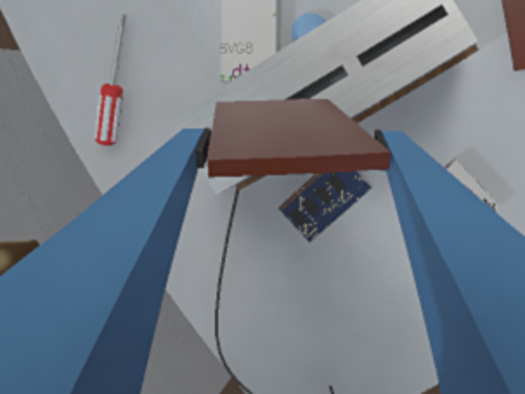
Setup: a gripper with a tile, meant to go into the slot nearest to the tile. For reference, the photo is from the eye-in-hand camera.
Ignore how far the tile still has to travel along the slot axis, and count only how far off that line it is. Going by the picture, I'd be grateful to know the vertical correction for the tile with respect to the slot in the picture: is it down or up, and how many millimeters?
Up, 4 mm

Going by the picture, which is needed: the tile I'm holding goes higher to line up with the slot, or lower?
higher

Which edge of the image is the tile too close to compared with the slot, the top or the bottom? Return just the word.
bottom

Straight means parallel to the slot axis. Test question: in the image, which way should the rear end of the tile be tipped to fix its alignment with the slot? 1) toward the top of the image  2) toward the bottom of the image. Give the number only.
1

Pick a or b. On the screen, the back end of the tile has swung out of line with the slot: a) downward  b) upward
a

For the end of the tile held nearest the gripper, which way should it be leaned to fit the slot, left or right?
left

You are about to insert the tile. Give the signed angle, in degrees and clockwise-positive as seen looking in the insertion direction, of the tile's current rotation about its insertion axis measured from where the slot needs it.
+30°

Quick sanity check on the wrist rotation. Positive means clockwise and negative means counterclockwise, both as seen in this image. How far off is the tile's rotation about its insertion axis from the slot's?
30°

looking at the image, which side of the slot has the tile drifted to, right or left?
left

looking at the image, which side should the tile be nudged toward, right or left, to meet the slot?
right
